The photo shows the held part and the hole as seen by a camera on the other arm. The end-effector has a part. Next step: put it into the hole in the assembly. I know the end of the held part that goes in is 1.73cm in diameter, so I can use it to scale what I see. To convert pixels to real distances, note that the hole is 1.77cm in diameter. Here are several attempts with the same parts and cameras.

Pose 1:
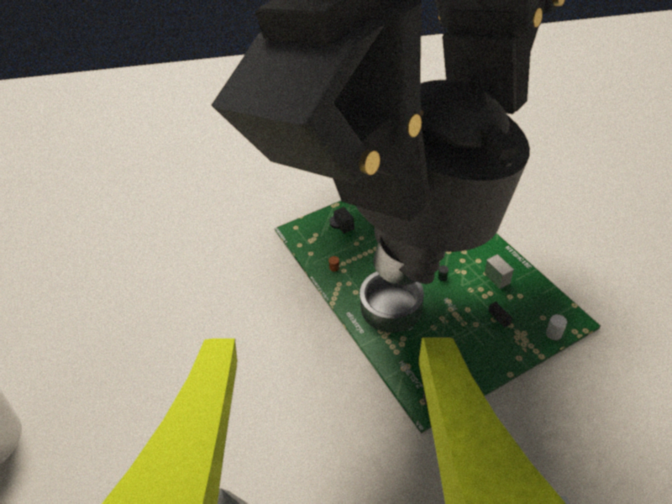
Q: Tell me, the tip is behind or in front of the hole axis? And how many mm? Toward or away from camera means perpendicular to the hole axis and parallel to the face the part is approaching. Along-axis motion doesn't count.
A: Behind, 1.6 mm
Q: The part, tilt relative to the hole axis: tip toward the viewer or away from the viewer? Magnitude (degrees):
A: Toward, 1.8°
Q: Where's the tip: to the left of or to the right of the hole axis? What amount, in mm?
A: Right, 1.8 mm

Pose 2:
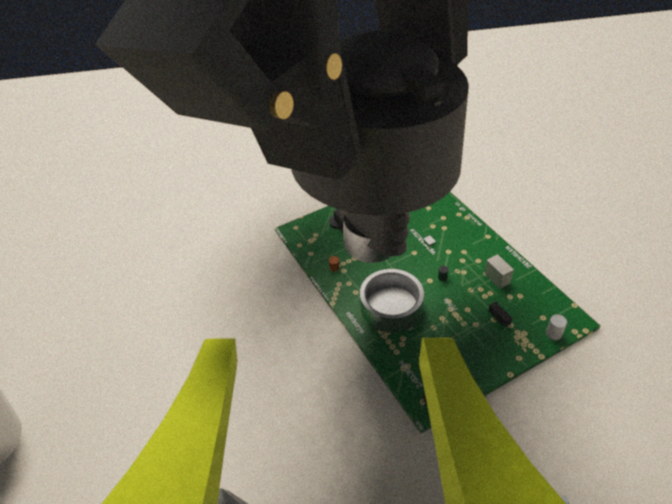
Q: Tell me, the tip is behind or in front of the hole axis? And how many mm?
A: In front, 2.4 mm
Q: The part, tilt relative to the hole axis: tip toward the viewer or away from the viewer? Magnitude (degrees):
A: Toward, 2.4°
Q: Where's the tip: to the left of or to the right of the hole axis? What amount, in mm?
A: Left, 6.8 mm

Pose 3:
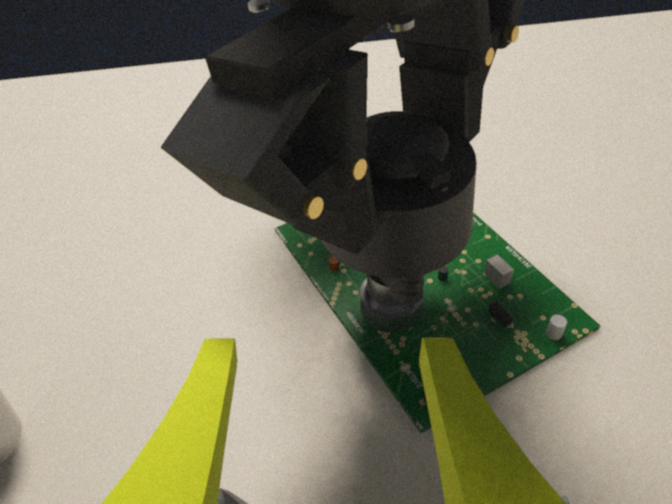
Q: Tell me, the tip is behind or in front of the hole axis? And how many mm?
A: Behind, 0.1 mm
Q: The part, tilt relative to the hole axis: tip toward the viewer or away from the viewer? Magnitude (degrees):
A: 0.0°
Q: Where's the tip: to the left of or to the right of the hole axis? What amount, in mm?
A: Right, 0.1 mm
